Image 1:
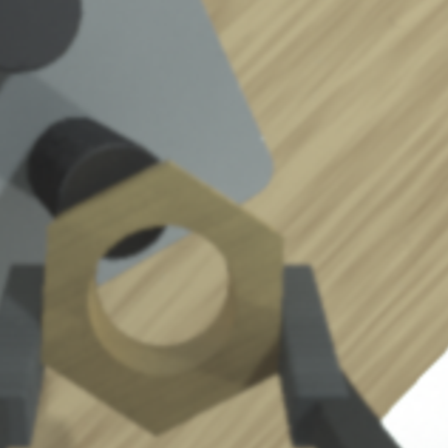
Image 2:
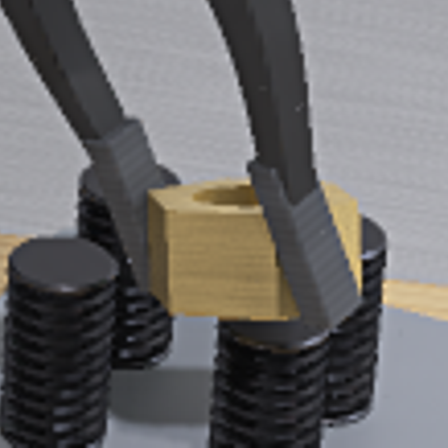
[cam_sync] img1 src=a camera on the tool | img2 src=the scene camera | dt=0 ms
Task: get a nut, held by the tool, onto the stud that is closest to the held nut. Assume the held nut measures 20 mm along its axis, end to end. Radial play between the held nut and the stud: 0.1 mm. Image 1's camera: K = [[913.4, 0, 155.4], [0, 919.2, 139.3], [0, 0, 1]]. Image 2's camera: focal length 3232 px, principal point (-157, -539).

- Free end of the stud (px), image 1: (118, 203)
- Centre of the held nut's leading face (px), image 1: (162, 279)
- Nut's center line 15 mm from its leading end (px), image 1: (162, 294)
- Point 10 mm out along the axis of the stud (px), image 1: (131, 214)
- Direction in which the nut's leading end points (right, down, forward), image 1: [0.01, -0.01, 1.00]
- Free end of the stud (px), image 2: (274, 316)
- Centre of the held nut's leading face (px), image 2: (255, 298)
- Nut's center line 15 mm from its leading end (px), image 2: (252, 223)
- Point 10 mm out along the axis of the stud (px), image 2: (278, 272)
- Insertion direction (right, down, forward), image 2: [-0.04, 0.97, 0.26]
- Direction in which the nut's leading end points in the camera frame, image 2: [0.03, 1.00, -0.05]
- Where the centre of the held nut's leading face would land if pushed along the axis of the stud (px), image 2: (251, 346)
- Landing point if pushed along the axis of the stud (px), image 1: (146, 263)
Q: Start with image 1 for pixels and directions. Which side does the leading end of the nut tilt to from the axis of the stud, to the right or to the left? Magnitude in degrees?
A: Right, 16.6°
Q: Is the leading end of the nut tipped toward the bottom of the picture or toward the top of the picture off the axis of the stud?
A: Down
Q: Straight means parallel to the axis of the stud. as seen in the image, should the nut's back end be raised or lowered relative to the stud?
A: it should be lowered.
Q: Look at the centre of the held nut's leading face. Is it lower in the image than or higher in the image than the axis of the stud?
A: Lower
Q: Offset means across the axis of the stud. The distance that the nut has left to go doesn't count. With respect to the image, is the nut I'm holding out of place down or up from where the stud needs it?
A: down
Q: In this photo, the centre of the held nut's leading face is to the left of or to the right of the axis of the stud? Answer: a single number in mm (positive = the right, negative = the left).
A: 5.6
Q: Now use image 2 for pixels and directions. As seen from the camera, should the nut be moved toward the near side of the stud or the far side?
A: far
